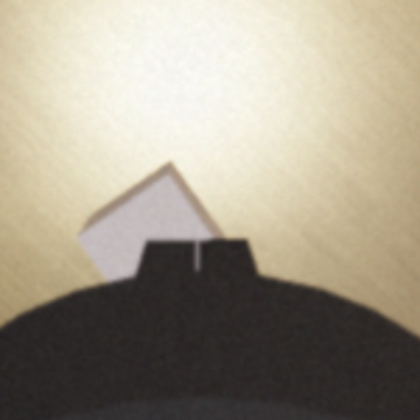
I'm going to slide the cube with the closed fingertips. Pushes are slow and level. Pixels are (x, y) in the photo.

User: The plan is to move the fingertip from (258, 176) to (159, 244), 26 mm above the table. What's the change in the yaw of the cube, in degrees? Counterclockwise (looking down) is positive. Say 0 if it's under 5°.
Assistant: 0
